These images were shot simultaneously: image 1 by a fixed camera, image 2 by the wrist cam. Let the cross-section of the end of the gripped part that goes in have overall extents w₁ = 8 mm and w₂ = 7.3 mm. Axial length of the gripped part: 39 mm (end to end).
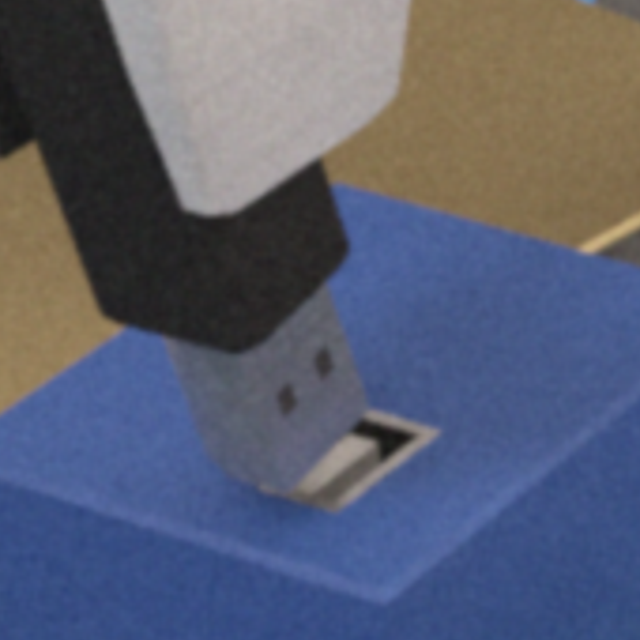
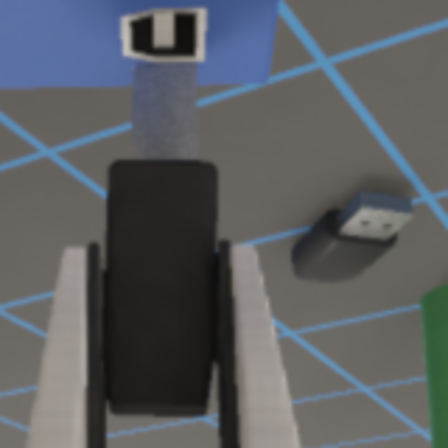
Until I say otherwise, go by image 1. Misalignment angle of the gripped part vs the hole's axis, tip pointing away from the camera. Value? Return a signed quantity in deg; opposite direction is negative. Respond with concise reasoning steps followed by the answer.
If it were straight, the gripped part would be seen about 58° from end-on
It's seen about 53° from end-on
Its rear end leans 58 - 53 = 5° towards the camera, so its tip points away from the camera
Answer: 5
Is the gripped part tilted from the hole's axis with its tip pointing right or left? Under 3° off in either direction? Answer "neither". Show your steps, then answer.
Tip at (283, 441)
10 mm back along its center line: (237, 312)
If it were straight, that would be at (261, 298)
The difference has a component of 25.6 px left
At about 17.56 px/mm, that's 25.6 / 17.56 = 1.5 mm
Its rear end leans asin(1.5 / 10) = 9° that way, so its tip points right
Answer: right
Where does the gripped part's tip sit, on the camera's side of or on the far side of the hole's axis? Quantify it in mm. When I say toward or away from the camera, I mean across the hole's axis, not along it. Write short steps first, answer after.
Image 1: tip at (283, 441), hole at (328, 453)
Image 2: tip at (165, 77), hole at (163, 35)
Let g be the gap along the axis, d the offset away from image 1's camera, and s the offset to the right in image 1
s ≈ -2.5 mm
In image 1 it looks 1.1 mm out along the axis: 0.85 g + 0.53 d = 1.1
In image 2 it looks 4.7 mm out along the axis: 0.81 g - 0.43 d - 0.41 s = 4.7
Solving: g = 3.0 mm, d = -2.8 mm
Answer: camera's side, 2.8 mm
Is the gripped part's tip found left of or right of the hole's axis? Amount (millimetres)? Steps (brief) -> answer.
Tip at (283, 441), hole at (328, 453)
Gap along the axis ≈ 3.0 mm
Pushed straight in, it lands at (289, 484)
Its miss has a component of 42.8 px left
Scale that way ≈ 16.99 px/mm
Offset = 42.8 / 16.99 = 2.5 mm
Answer: left, 2.5 mm
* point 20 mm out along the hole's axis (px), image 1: (286, 166)
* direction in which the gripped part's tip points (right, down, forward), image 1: [0.13, 0.80, 0.58]
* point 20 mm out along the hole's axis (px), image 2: (166, 190)
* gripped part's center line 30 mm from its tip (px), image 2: (159, 332)
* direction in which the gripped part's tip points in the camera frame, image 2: [0.02, -0.96, 0.27]
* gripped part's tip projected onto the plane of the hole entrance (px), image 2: (164, 55)
